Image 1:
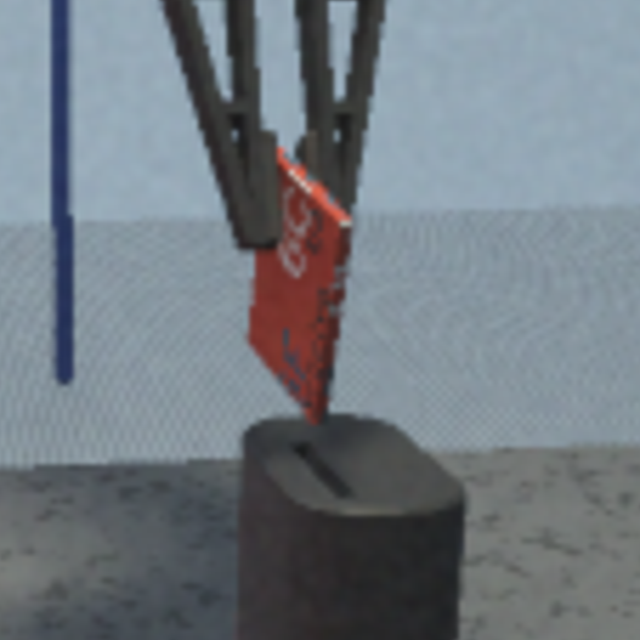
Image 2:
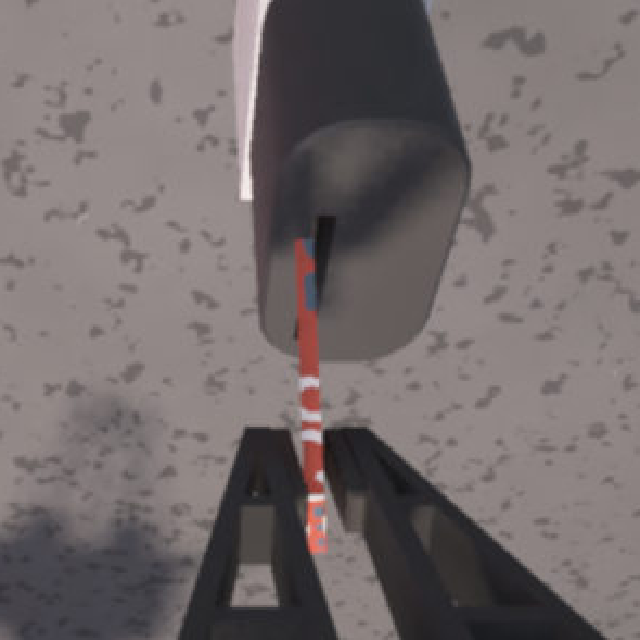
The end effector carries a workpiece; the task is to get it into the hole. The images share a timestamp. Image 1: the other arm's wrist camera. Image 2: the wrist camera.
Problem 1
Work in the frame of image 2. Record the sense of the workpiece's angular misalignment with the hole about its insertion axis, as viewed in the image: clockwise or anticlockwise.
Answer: anticlockwise
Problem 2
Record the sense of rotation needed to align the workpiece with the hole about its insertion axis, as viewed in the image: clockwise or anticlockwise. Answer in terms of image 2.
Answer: clockwise
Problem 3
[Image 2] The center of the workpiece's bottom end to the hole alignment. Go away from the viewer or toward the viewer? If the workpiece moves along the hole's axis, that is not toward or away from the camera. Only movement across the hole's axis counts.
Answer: Away
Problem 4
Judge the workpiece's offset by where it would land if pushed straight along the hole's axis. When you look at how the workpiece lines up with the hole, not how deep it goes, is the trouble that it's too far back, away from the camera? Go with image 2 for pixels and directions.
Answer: No
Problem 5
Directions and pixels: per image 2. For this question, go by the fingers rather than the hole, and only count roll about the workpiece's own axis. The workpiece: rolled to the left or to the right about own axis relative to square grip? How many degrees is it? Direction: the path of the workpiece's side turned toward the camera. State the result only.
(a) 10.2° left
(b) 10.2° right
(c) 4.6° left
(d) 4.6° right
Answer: a
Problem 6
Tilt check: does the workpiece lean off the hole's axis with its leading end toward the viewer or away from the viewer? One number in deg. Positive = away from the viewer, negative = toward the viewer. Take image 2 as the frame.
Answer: -16.1
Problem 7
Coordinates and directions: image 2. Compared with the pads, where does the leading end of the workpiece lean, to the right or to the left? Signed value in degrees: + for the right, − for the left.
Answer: 2.0
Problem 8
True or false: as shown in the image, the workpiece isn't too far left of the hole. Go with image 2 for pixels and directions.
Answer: False
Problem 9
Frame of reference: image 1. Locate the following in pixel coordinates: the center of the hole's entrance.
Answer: (321, 469)
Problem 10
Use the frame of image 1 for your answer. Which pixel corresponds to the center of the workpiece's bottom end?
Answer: (285, 382)
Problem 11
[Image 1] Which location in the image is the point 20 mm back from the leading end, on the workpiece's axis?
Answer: (300, 260)
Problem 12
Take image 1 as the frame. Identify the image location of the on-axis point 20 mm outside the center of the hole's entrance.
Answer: (326, 333)
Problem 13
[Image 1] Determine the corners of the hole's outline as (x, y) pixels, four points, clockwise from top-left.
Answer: (287, 444), (307, 442), (358, 496), (336, 497)
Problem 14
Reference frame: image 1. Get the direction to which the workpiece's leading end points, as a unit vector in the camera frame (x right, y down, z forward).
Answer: [-0.02, 0.81, 0.59]
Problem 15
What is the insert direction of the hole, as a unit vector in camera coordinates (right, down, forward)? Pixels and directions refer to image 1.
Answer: [0.01, 0.94, 0.34]
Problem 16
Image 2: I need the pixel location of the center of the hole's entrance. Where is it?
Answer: (314, 281)
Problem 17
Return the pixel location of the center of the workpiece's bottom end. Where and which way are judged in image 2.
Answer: (306, 286)
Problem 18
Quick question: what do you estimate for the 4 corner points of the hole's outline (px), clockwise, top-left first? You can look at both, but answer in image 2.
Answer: (314, 215), (337, 215), (313, 339), (293, 339)
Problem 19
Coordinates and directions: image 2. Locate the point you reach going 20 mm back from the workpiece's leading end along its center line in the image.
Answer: (312, 431)
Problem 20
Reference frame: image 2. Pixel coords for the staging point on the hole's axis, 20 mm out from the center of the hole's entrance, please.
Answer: (326, 390)
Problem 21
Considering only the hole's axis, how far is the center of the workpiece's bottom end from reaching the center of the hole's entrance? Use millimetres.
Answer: 10.5 mm
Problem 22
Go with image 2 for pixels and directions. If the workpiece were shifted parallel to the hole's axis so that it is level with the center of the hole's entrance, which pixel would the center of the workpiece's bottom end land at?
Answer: (300, 231)
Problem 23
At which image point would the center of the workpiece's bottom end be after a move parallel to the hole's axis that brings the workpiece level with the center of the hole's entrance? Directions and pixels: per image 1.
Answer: (283, 450)
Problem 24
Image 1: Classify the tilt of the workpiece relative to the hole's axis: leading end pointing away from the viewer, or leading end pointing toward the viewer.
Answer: Away
